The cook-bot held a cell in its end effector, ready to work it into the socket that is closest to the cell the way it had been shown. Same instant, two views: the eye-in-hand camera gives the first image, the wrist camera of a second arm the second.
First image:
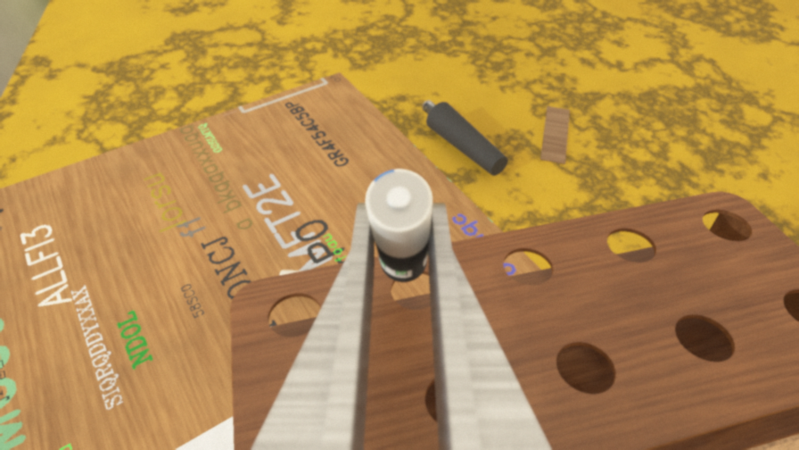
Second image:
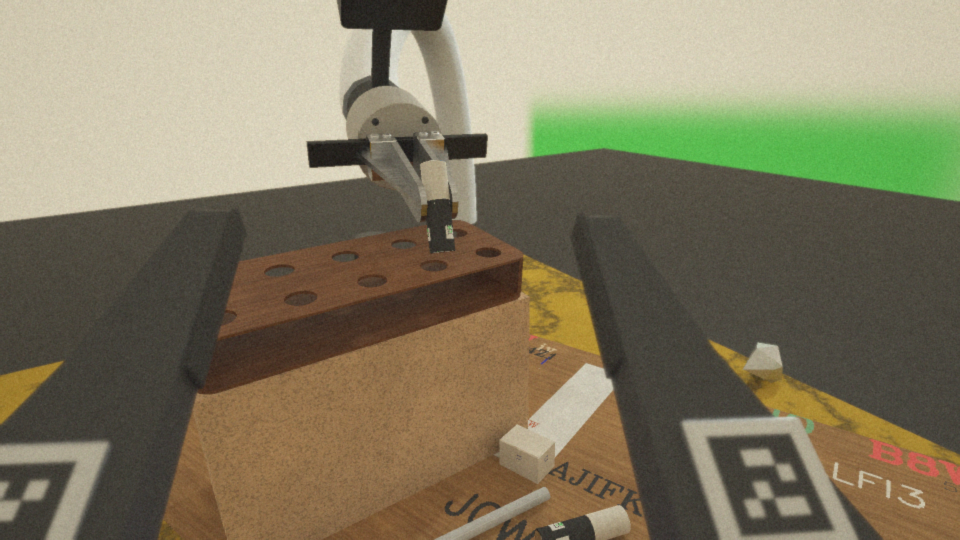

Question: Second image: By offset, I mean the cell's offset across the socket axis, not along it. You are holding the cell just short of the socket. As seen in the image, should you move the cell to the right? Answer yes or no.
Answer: No

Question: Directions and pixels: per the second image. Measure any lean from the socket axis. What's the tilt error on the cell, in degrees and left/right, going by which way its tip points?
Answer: 6° right

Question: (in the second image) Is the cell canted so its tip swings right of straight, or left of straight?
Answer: Right

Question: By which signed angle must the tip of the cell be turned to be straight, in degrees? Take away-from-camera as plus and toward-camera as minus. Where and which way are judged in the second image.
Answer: +26°

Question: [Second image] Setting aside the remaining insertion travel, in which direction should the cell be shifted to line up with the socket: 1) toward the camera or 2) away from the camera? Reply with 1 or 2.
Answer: 2

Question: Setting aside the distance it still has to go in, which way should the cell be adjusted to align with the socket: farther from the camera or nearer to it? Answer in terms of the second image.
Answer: Farther

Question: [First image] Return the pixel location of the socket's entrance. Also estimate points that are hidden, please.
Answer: (416, 289)

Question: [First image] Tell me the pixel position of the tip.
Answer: (403, 259)

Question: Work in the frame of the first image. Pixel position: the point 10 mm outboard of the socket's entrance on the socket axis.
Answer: (416, 268)

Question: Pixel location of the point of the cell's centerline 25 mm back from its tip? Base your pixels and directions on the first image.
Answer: (401, 234)

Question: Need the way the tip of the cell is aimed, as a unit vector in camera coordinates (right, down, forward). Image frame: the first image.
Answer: [0.02, 0.33, 0.94]

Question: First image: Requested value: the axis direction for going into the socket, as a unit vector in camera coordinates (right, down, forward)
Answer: [0.00, 0.72, 0.70]

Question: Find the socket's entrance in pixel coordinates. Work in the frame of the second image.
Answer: (434, 265)

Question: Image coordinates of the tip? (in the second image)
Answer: (442, 252)

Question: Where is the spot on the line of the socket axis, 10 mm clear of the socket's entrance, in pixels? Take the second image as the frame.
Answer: (433, 249)

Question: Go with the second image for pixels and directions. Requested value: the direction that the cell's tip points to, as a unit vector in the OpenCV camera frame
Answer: [0.11, 0.99, -0.01]

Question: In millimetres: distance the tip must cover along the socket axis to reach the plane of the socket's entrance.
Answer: 9.2 mm

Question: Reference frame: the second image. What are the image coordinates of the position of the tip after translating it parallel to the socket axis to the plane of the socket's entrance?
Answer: (442, 267)

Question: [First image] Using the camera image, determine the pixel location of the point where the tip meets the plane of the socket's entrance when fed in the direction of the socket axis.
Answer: (403, 279)

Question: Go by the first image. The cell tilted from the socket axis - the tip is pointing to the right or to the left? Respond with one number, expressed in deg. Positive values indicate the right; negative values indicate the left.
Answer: 1
